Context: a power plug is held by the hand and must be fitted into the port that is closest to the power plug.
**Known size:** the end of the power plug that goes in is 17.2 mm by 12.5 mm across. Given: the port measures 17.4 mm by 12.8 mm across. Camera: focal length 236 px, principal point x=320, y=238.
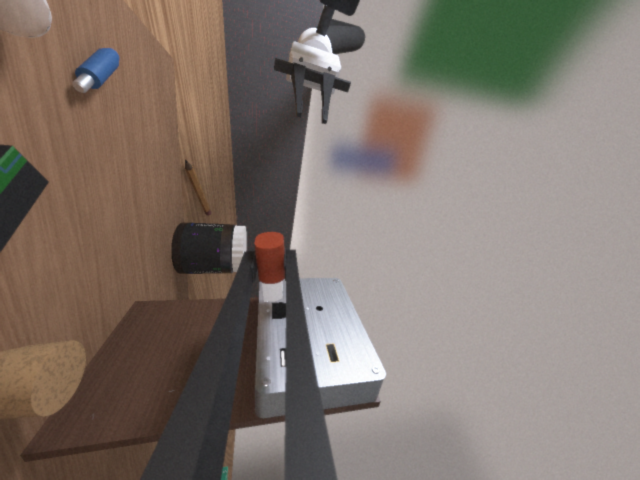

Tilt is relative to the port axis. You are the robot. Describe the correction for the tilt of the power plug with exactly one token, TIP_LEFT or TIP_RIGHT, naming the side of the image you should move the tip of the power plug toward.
TIP_LEFT
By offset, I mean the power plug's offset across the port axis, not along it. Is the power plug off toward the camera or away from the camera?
away from the camera
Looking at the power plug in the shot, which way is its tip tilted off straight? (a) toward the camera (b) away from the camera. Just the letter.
b
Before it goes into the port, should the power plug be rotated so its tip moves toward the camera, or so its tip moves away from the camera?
It should be rotated so its tip moves toward the camera.
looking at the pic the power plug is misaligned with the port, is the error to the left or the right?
to the left
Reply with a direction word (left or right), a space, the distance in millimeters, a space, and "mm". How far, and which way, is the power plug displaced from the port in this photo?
left 6 mm
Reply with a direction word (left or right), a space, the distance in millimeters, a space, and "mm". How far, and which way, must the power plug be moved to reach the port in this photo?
right 6 mm
